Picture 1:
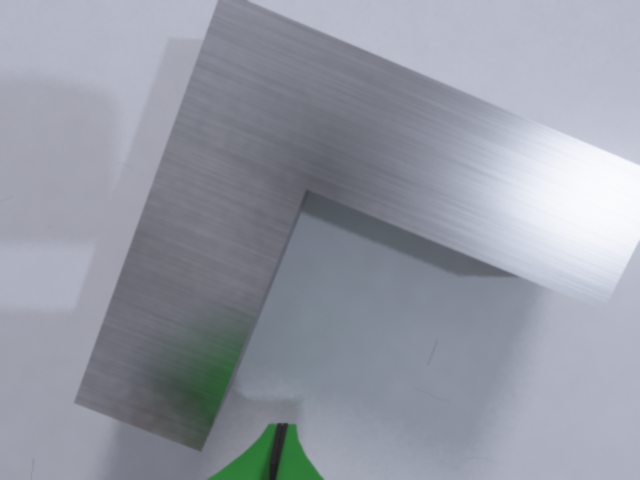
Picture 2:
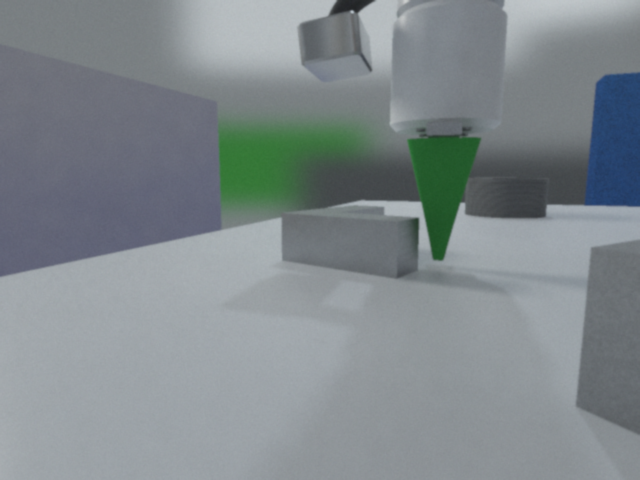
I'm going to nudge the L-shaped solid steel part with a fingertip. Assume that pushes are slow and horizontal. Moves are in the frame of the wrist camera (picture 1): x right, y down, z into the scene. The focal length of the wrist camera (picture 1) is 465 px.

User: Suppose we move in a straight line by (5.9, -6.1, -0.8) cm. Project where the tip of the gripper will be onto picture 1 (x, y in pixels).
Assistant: (536, 185)

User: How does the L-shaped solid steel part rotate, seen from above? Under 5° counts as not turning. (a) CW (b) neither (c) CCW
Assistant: c
